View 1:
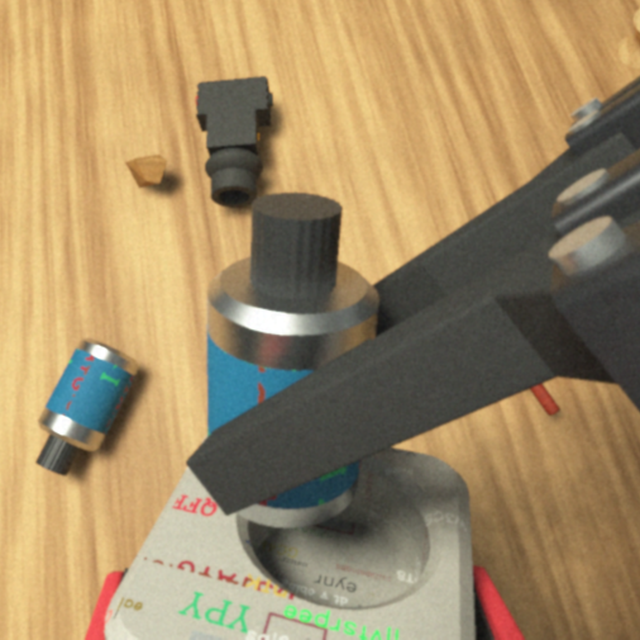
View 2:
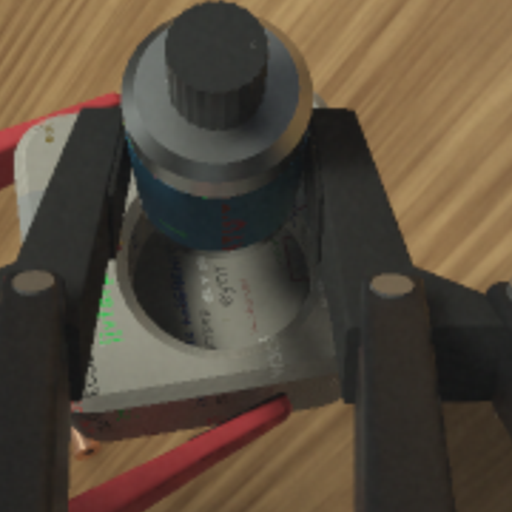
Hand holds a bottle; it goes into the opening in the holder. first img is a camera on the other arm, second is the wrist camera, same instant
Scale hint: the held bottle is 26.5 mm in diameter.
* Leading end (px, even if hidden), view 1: (282, 477)
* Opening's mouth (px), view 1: (337, 516)
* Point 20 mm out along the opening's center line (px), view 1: (345, 422)
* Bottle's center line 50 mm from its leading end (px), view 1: (296, 209)
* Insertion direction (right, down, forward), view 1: [0.00, 0.92, 0.38]
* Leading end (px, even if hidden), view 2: (217, 185)
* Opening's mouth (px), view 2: (221, 254)
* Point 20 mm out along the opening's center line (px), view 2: (220, 213)
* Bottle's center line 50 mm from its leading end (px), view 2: (216, 47)
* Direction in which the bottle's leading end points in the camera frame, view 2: [-0.04, 0.40, 0.92]
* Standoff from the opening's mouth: 5.0 mm
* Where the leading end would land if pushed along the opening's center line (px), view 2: (217, 196)
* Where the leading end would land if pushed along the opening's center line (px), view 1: (281, 498)

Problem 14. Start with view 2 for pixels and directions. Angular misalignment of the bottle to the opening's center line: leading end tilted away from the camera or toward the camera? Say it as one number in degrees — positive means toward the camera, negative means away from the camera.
-1.0

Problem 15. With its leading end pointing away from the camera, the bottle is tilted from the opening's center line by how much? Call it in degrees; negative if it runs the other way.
+1.0

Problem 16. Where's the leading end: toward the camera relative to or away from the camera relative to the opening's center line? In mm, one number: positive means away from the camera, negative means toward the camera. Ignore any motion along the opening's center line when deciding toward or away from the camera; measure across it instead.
+10.4

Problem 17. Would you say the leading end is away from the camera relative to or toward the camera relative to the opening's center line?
Away

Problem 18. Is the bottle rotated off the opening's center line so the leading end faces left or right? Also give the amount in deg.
0.0°
